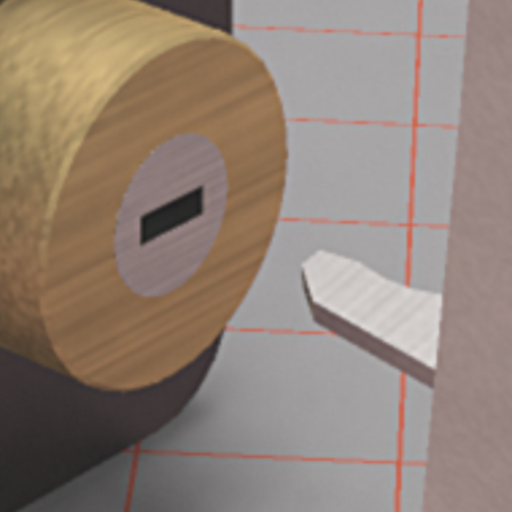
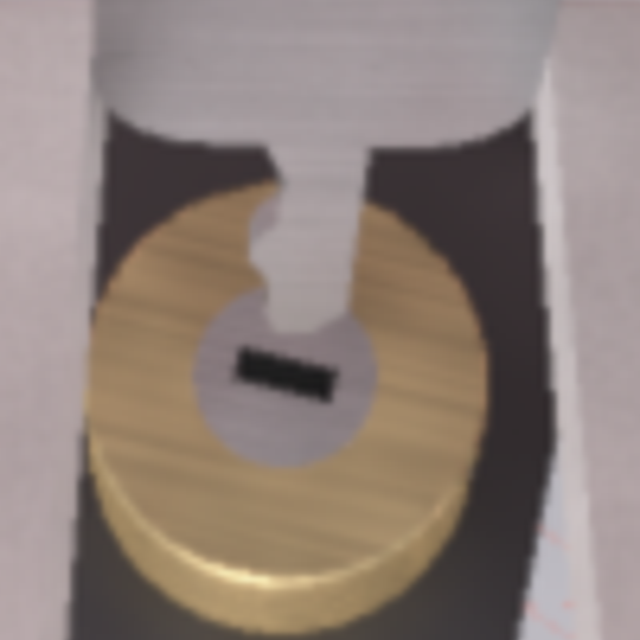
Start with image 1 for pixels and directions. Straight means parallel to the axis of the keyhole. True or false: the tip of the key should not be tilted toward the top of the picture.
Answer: True

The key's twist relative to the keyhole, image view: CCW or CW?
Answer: CCW

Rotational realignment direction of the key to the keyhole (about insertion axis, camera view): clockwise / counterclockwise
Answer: clockwise

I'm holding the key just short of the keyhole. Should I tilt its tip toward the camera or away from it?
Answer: Away from the camera.

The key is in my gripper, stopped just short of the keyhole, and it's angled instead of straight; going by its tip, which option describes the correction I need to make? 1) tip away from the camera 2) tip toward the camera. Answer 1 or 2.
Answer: 1
